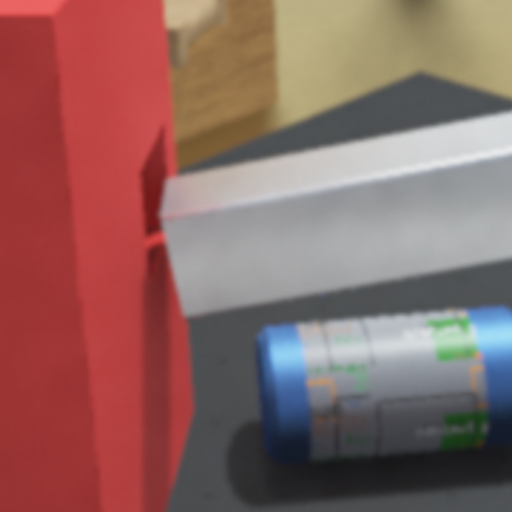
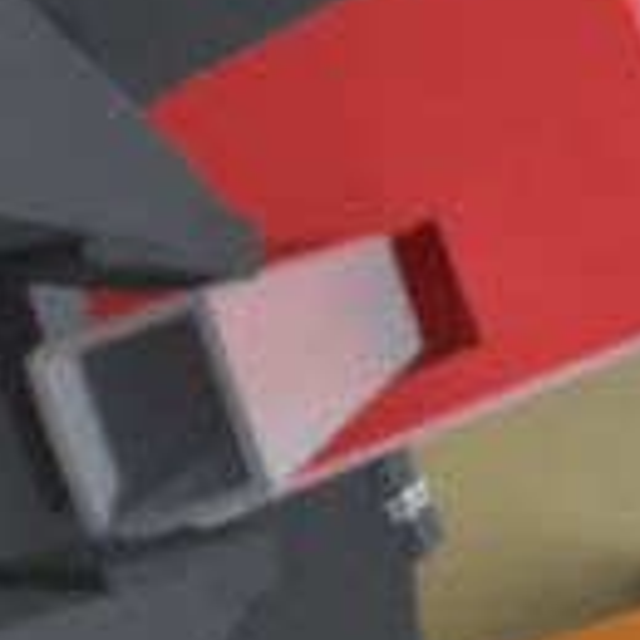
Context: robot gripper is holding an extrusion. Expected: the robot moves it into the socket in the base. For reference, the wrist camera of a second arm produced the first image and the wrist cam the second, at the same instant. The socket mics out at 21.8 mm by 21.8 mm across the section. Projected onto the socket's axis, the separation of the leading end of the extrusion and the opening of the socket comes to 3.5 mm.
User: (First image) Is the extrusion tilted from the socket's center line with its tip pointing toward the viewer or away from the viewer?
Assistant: toward
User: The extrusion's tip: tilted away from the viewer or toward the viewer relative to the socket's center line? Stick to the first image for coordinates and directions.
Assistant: toward
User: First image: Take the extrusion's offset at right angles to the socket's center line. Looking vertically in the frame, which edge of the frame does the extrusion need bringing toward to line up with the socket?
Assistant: The top edge
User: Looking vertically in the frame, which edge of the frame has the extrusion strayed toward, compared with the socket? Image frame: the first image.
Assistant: The bottom edge
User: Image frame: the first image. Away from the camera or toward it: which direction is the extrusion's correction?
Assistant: Toward the camera.
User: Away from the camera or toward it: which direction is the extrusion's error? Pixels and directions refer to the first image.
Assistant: Away from the camera.
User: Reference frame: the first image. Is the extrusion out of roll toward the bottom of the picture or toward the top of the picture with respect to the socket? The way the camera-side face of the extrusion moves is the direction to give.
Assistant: up
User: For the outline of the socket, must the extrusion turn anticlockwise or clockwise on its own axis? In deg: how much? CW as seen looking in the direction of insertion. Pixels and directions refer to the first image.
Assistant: anticlockwise, 5°
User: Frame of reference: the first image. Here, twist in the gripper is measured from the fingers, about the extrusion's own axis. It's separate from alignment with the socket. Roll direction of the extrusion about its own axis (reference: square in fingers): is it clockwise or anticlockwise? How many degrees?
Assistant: anticlockwise, 14°
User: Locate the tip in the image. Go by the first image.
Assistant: (176, 247)
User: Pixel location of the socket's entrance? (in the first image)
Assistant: (156, 201)
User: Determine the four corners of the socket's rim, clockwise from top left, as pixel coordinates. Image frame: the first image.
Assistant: (163, 121), (171, 227), (149, 286), (139, 172)
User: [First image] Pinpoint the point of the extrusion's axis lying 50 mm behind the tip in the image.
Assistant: (454, 195)
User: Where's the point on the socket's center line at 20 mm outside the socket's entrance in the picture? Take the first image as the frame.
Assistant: (268, 204)
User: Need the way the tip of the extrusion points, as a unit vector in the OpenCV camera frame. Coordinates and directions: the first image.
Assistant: [-0.98, 0.19, 0.08]
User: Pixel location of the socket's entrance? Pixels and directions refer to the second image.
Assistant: (400, 305)
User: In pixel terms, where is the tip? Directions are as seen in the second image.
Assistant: (345, 310)
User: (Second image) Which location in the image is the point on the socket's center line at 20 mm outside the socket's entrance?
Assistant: (350, 310)
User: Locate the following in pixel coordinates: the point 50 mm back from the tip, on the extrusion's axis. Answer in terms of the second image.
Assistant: (257, 360)
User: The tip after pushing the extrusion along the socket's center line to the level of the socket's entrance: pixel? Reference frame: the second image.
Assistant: (354, 310)
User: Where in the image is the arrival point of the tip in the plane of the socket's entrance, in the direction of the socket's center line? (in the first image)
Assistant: (157, 247)
